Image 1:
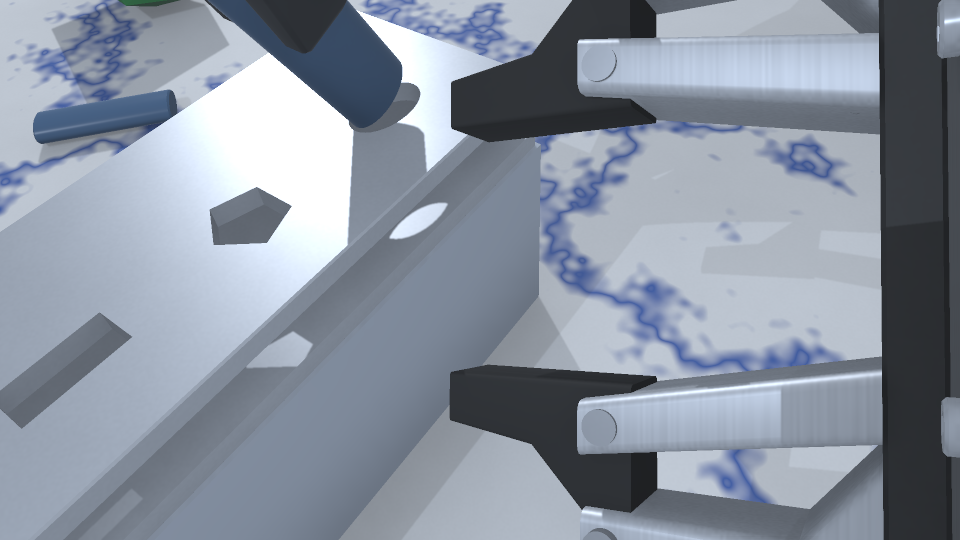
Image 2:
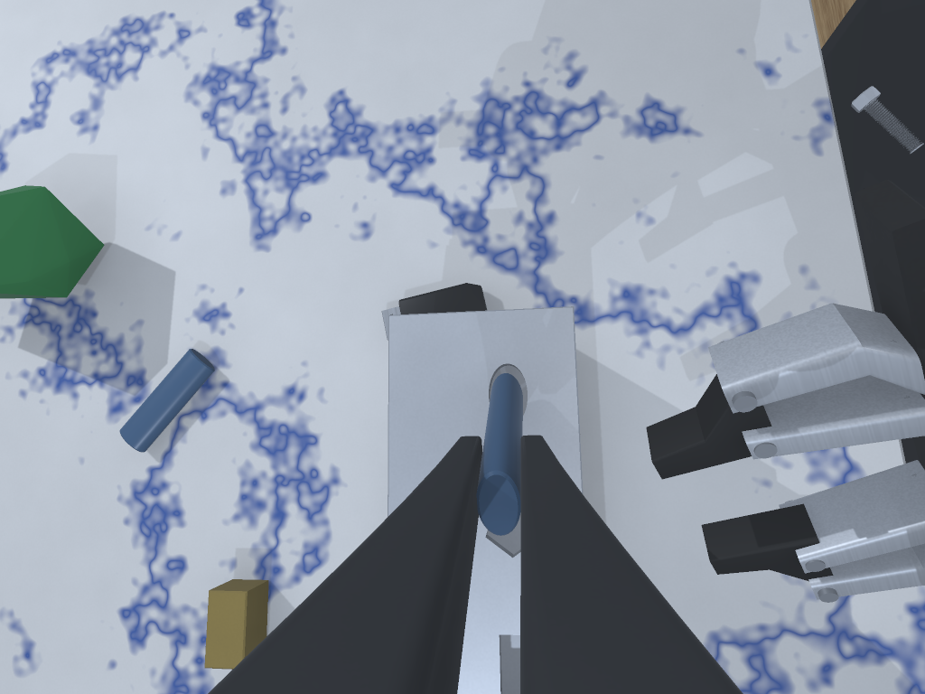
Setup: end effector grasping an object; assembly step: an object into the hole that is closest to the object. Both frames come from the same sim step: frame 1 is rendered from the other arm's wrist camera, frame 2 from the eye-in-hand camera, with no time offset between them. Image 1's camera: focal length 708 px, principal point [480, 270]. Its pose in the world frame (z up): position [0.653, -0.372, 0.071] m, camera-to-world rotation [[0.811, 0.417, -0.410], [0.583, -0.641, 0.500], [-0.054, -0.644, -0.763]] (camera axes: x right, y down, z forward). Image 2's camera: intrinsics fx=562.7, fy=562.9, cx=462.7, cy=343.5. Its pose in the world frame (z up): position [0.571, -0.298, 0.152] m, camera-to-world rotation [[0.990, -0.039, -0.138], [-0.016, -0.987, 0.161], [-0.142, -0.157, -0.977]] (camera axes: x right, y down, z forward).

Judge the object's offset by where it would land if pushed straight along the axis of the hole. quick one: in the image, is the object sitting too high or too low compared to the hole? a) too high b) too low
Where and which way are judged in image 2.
b
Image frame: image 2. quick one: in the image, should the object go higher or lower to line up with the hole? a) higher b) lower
a
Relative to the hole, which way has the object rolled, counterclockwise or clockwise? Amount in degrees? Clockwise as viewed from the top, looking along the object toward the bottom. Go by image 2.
0°
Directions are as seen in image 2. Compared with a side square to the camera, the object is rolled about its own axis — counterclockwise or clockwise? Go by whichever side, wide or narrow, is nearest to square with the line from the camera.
Counterclockwise
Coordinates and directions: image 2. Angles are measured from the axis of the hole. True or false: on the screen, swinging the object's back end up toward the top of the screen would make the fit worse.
False
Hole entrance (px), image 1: [384, 106]
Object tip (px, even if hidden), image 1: [377, 93]
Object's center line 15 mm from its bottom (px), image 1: [340, 57]
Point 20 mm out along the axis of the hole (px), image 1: [368, 21]
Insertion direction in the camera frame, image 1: [0.05, 0.64, 0.76]
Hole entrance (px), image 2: [508, 394]
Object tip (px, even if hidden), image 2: [507, 397]
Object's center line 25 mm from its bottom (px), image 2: [503, 441]
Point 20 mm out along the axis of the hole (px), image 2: [503, 389]
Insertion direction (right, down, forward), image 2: [0.14, 0.16, 0.98]
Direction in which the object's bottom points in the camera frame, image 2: [0.11, -0.36, 0.93]
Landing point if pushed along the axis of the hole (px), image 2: [507, 398]
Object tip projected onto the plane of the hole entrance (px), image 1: [380, 109]
